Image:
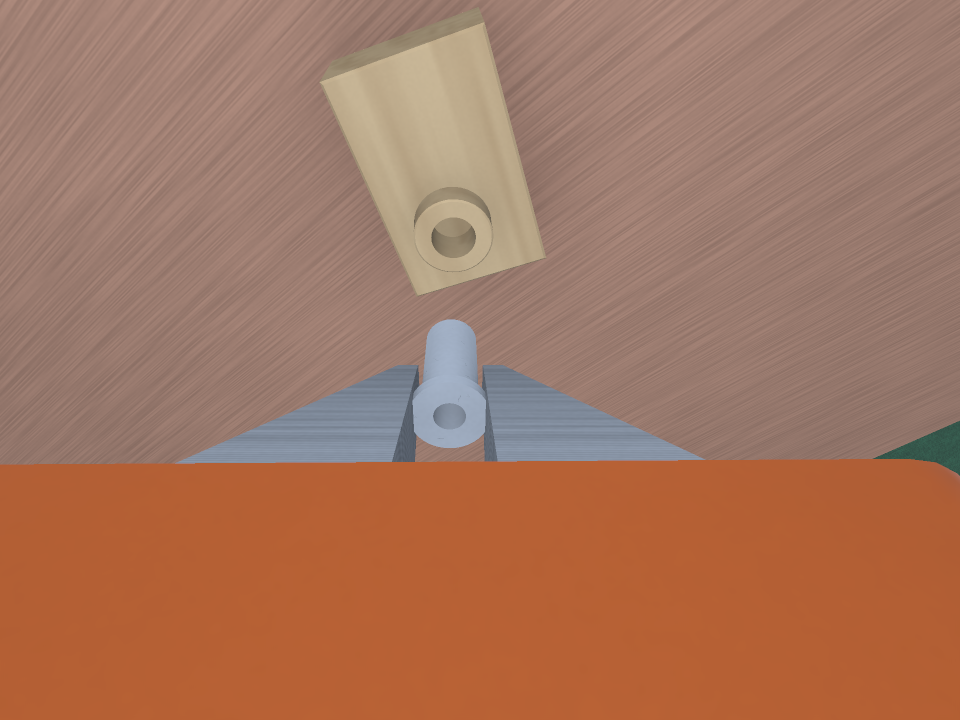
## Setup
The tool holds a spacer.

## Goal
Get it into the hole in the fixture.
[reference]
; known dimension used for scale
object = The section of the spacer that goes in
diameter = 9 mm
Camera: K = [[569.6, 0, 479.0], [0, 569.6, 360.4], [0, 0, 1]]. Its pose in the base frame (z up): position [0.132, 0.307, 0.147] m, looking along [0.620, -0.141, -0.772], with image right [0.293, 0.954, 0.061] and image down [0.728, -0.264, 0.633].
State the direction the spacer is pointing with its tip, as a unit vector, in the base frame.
[0.14, -0.01, -0.99]
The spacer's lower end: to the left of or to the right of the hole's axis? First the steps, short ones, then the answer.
Tip at [451, 341], hole at [453, 238]
Gap along the axis ≈ 36.7 mm
Pushed straight in, it lands at [447, 245]
Its miss has a component of 6.2 px to the left
Scale that way ≈ 4.32 px/mm
Offset = 6.2 / 4.32 = 1.4 mm
Answer: Left
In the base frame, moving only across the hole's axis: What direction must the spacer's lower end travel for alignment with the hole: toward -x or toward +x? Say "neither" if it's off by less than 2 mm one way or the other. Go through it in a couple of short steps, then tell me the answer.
Move to the right ≈ 1.4 mm, along [0.28, 0.96, 0.00]
Move further from the camera ≈ -1.8 mm, along [0.96, -0.28, 0.00]
x: 1.4 × 0.28 + -1.8 × 0.96 = -1.3 mm
Answer: neither
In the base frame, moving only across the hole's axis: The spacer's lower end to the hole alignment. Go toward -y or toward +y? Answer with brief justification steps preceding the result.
Move to the right ≈ 1.4 mm, along [0.28, 0.96, 0.00]
Move further from the camera ≈ -1.8 mm, along [0.96, -0.28, 0.00]
y: 1.4 × 0.96 + -1.8 × -0.28 = 1.8 mm
Answer: +y
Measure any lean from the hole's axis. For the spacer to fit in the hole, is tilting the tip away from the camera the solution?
No
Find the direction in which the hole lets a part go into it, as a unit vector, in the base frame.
[0.00, 0.00, -1.00]
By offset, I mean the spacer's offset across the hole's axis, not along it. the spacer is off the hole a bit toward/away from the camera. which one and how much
away, 1.8 mm
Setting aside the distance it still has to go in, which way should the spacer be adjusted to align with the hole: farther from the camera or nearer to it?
Nearer
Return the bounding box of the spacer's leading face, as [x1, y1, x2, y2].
[426, 319, 475, 362]
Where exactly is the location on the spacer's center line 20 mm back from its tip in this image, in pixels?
[449, 405]
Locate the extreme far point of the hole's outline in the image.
[454, 257]
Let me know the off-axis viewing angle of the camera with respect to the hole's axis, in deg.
27°
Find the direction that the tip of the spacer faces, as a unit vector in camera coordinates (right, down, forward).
[-0.03, -0.52, 0.85]
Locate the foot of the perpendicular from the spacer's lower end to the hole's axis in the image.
[458, 332]
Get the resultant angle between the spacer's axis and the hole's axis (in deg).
8°
